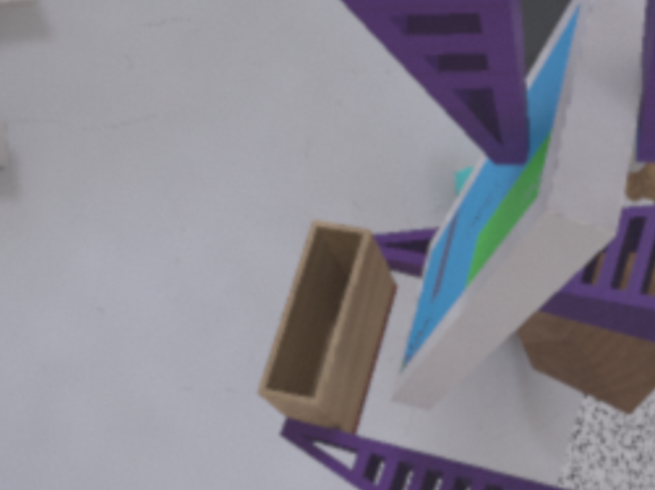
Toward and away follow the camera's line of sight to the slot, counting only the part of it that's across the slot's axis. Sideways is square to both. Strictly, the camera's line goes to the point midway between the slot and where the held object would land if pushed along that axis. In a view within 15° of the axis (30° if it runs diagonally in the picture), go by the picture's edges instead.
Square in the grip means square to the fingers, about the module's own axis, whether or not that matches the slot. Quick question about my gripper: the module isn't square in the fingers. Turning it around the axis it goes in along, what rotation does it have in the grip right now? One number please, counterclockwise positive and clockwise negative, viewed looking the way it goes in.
-11°
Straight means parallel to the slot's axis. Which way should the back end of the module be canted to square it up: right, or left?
It should be canted left.
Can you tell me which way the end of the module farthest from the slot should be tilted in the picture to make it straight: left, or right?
Left
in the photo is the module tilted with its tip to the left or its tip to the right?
left
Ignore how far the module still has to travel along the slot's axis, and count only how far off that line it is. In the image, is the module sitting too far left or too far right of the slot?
Right
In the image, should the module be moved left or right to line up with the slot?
Left
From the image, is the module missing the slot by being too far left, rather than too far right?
No
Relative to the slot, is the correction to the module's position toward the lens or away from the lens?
Away from the lens
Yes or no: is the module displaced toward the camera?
Yes
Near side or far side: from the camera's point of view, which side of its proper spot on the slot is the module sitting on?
Near side
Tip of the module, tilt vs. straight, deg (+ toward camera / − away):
-14°
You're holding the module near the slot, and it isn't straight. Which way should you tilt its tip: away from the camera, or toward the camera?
toward
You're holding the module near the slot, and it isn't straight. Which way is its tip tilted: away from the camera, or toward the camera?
away
